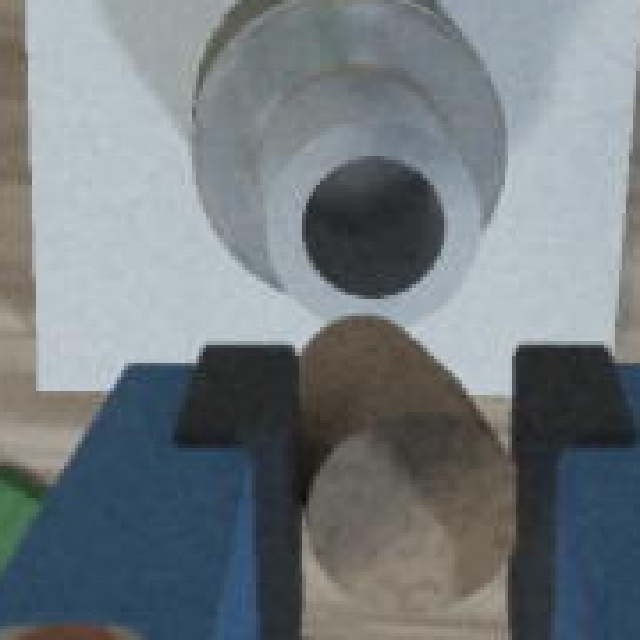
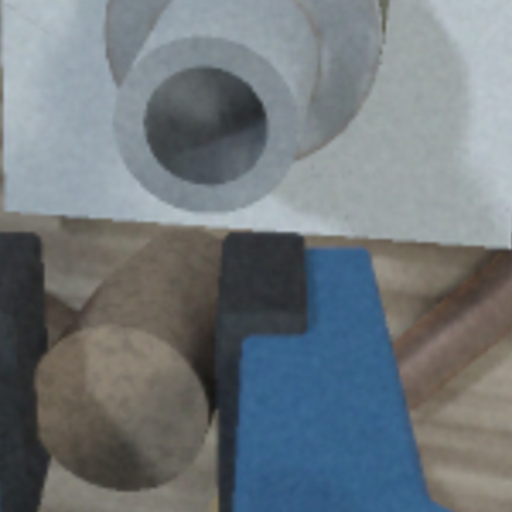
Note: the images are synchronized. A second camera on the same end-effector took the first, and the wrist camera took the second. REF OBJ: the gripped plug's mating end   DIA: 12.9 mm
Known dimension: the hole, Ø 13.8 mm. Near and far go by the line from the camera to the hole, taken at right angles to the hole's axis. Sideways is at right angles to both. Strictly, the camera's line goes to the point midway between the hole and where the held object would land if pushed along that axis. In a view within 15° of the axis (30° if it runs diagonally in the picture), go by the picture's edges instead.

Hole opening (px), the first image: [374, 228]
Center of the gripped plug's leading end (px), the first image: [360, 378]
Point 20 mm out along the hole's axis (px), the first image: [391, 285]
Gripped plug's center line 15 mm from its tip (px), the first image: [391, 452]
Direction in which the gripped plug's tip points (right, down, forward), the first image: [-0.16, -0.39, 0.91]
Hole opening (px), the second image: [206, 126]
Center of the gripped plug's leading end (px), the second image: [189, 280]
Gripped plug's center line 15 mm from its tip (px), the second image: [150, 351]
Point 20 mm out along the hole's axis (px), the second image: [179, 191]
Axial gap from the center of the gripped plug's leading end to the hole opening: 43 mm
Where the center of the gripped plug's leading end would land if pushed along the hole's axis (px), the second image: [244, 122]
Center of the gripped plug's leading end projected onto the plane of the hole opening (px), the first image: [329, 236]
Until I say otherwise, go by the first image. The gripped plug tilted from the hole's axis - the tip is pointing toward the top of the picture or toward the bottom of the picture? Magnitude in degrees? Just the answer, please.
1° up
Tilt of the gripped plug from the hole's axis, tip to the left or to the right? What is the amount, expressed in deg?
4° left
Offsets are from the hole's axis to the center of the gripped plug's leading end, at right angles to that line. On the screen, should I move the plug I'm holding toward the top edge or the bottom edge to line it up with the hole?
top
